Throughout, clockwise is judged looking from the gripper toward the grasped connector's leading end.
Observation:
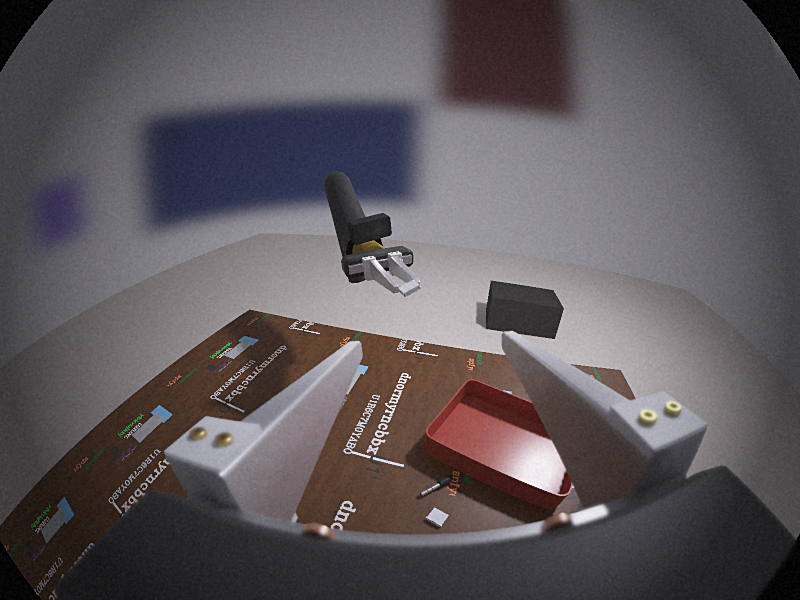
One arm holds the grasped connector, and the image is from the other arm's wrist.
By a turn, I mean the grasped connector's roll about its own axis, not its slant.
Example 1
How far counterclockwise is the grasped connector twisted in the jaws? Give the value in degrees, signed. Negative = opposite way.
-18
